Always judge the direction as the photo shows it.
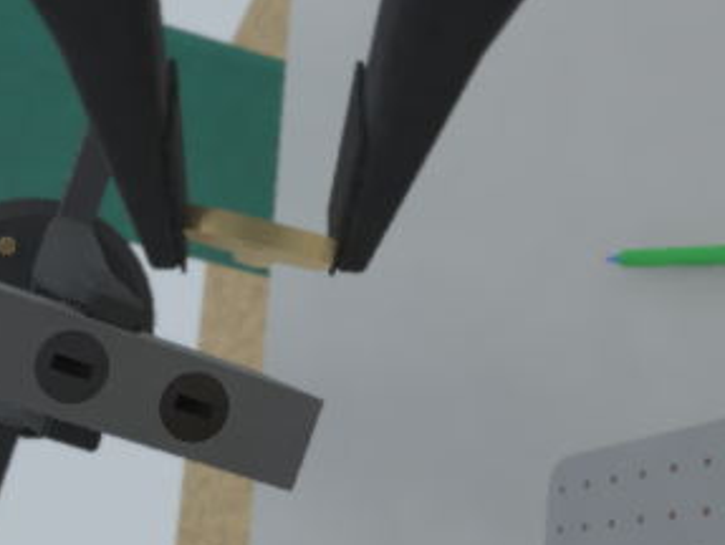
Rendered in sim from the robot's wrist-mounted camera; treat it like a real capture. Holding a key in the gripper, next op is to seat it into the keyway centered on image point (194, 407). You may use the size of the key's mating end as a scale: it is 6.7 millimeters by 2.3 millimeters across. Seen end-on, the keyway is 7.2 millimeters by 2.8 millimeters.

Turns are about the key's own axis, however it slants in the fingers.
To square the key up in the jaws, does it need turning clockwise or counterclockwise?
Counterclockwise

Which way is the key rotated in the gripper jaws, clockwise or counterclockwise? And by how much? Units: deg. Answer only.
Clockwise, 12.8°
